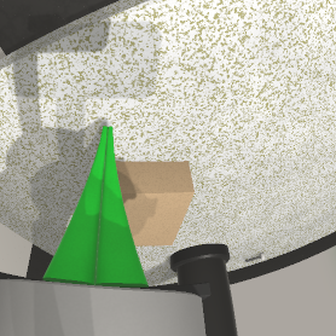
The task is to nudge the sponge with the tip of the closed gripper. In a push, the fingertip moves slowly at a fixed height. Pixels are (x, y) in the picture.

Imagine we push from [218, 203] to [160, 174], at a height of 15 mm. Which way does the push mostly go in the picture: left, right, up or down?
left

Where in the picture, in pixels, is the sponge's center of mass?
[141, 210]

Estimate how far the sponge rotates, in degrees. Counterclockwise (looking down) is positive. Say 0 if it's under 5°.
22
